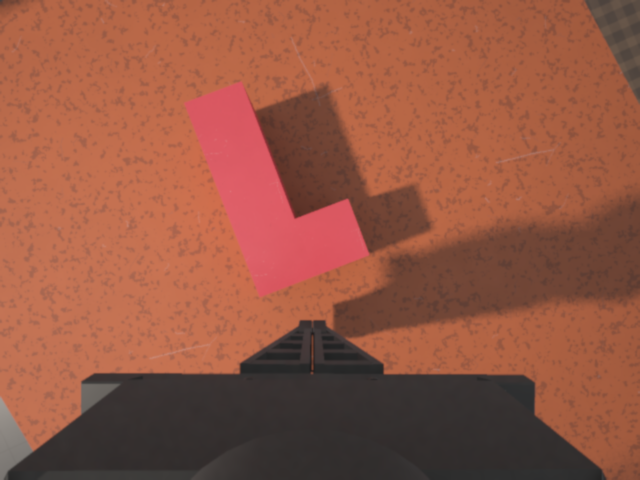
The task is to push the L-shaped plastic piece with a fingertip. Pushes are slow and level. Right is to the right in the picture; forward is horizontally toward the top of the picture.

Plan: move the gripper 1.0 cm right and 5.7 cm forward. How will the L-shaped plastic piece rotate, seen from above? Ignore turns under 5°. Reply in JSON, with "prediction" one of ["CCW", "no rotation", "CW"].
{"prediction": "CCW"}

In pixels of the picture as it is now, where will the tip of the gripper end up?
(333, 225)

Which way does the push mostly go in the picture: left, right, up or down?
up

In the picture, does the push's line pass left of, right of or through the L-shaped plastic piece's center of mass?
Right of it
